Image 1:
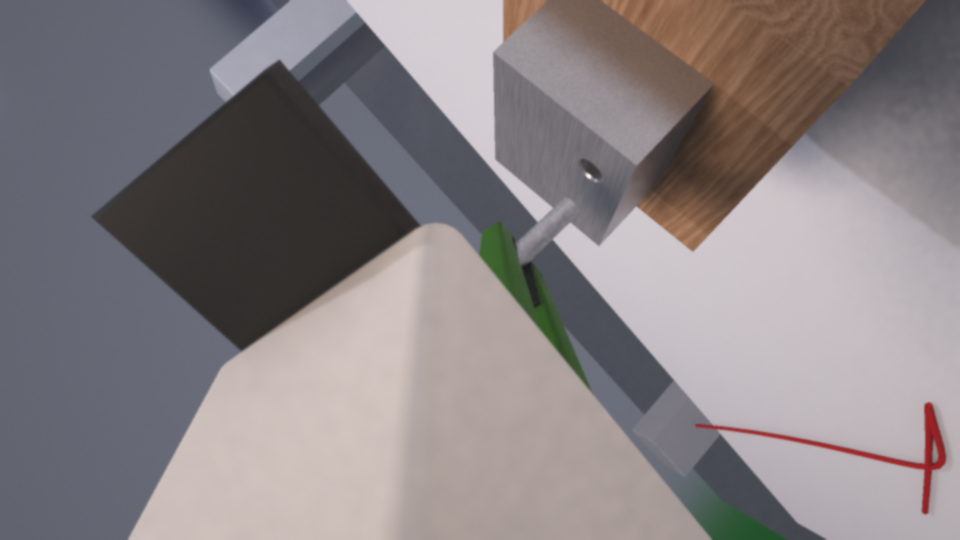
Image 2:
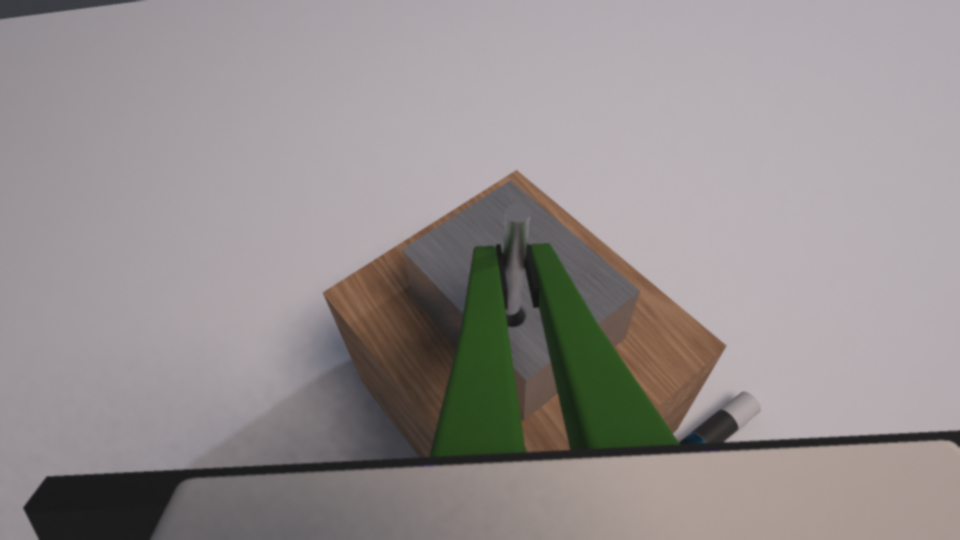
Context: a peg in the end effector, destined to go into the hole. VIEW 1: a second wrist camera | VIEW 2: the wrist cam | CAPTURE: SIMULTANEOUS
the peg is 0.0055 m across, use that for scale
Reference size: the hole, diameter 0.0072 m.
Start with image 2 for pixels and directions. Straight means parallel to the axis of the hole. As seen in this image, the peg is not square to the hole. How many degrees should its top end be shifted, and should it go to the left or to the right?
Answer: 3 degrees, to the left
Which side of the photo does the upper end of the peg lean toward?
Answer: The right.
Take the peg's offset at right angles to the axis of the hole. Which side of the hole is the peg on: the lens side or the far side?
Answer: the lens side
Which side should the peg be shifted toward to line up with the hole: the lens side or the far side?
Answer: the far side
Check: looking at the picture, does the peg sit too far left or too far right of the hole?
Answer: Too far left
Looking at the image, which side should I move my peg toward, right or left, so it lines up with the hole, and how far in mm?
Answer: Right, 0.7 mm
